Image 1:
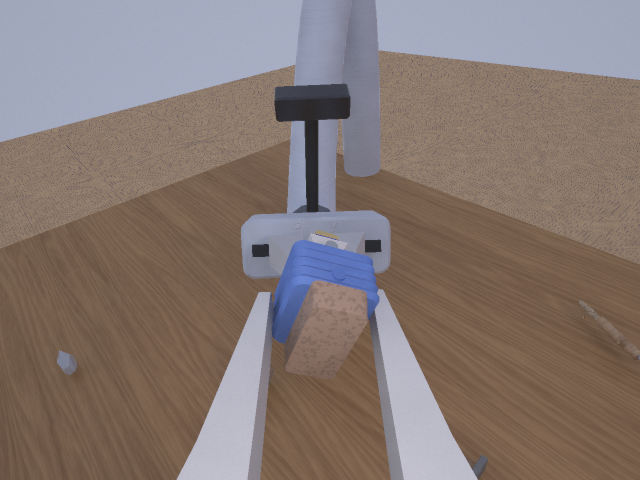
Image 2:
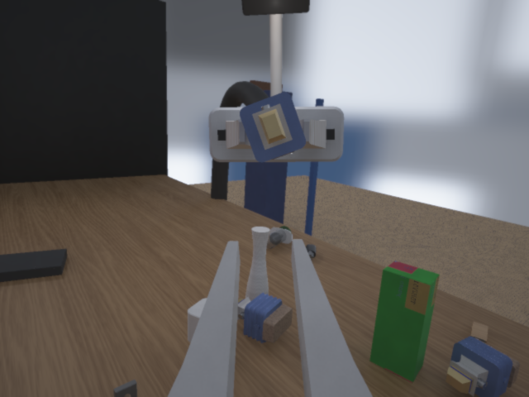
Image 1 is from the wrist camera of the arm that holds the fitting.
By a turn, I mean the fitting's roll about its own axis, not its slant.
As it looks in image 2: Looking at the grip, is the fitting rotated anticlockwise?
yes
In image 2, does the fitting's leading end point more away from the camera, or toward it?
toward
